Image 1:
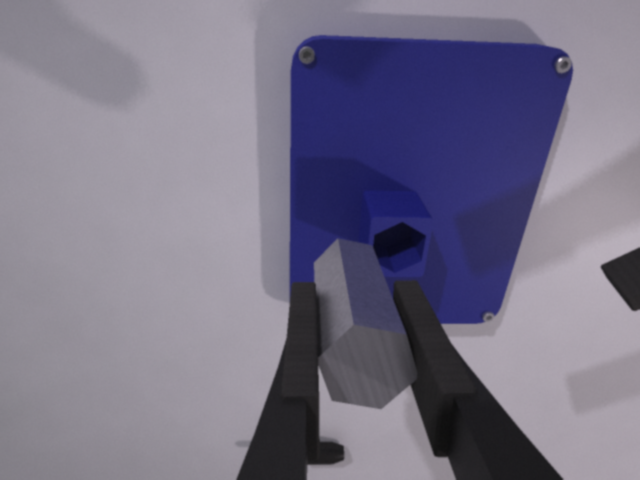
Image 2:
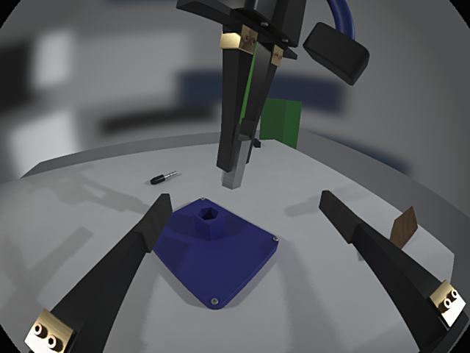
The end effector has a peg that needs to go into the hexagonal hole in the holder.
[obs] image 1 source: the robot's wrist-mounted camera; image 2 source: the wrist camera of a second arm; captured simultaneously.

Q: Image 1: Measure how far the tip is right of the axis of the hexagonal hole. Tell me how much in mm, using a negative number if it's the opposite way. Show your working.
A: Tip at (347, 269), hexagonal hole at (398, 248)
Gap along the axis ≈ 29.5 mm
Pushed straight in, it lands at (339, 223)
Its miss has a component of 49.4 px left
Scale that way ≈ 2.78 px/mm
Offset = 49.4 / 2.78 = 17.8 mm
Answer: -17.8
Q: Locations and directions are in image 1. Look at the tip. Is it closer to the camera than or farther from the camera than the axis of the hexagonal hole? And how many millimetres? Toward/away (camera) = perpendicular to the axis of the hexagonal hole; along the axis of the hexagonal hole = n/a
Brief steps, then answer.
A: Image 1: tip at (347, 269), hexagonal hole at (398, 248)
Image 2: tip at (230, 183), hexagonal hole at (208, 213)
Let g be the gap along the axis, d the offset away from image 1's camera, and s the offset to the right in image 1
s ≈ -17.8 mm
In image 1 it looks 0.6 mm out along the axis: 0.55 g + 0.83 d + 0.08 s = 0.6
In image 2 it looks 27.2 mm out along the axis: 0.78 g + 0.32 d - 0.54 s = 27.2
Solving: g = 29.6 mm, d = -17.2 mm
Answer: 17.2 mm closer
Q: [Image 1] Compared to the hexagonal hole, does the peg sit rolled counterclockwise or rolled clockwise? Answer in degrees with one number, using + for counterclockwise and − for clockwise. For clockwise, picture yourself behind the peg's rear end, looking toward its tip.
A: +19
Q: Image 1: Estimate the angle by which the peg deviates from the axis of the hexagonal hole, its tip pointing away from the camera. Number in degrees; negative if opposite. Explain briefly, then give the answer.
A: If it were straight, the peg would be seen about 34° from end-on
It's seen about 24° from end-on
Its rear end leans 34 - 24 = 10° closer to the camera, so its tip points farther from the camera
Answer: +10
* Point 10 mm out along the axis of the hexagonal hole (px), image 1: (404, 262)
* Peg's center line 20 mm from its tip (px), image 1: (354, 301)
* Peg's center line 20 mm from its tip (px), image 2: (234, 165)
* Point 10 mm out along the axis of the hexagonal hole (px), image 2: (207, 205)
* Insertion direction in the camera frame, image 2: [-0.03, 0.89, 0.45]
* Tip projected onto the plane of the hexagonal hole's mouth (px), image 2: (230, 207)
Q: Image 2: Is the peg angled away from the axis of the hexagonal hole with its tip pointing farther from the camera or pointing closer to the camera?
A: Farther
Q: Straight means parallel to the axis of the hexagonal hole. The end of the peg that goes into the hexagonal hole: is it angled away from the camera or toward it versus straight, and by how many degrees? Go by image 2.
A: Away from the camera, 6°
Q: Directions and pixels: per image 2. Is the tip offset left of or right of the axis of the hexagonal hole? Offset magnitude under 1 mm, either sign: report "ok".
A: Right
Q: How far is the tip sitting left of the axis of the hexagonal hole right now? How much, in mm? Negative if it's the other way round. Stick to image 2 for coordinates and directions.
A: -22.9
